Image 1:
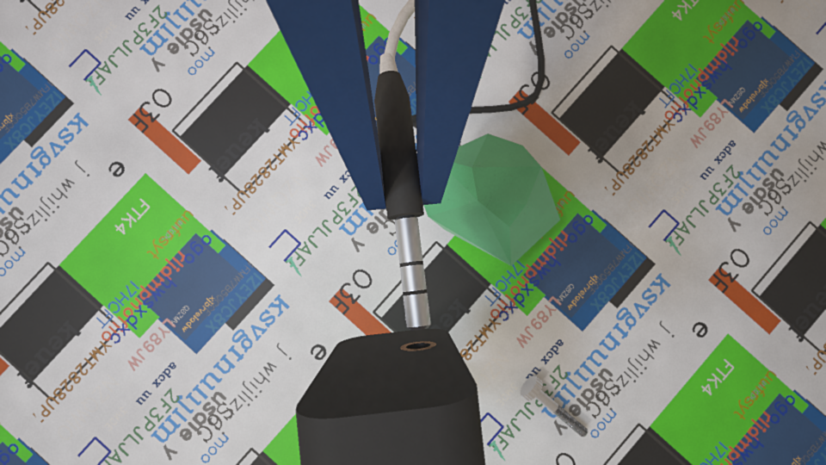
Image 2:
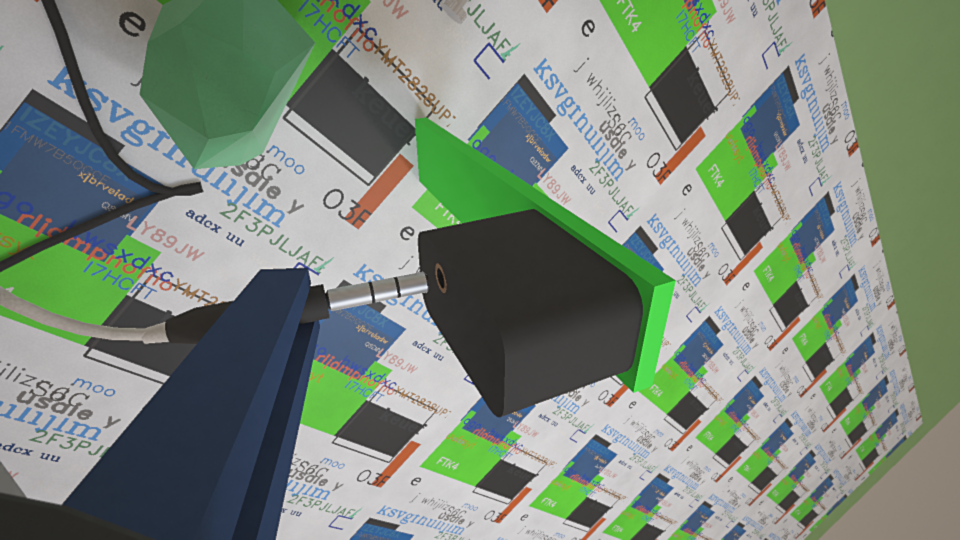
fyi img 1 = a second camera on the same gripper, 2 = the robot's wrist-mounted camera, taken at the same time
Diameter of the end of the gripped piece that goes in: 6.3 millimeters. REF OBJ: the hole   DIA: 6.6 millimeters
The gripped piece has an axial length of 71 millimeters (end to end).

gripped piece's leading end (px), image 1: (419, 329)
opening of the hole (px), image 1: (418, 346)
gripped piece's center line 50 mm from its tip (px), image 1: (397, 145)
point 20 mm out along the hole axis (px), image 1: (410, 270)
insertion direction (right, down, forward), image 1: [0.10, 0.99, -0.04]
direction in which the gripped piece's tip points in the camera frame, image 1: [0.12, 0.98, -0.14]
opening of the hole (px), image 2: (440, 278)
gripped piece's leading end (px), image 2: (427, 281)
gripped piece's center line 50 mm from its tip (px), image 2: (252, 315)
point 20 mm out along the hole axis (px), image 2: (377, 293)
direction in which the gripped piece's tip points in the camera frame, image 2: [0.95, -0.18, 0.27]
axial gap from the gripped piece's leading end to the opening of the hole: 4.5 mm
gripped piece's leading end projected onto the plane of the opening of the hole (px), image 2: (441, 277)
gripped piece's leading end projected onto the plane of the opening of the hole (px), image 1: (421, 346)

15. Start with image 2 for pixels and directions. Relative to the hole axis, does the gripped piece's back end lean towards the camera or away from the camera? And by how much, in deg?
away, 5°

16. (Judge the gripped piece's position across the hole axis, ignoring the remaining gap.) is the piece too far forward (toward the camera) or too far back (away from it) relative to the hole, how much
too far forward, 1.2 mm

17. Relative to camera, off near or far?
Near

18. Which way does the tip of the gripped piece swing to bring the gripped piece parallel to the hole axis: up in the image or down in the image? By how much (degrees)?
up, 3°

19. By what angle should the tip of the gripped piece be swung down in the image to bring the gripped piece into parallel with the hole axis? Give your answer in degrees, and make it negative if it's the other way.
-3
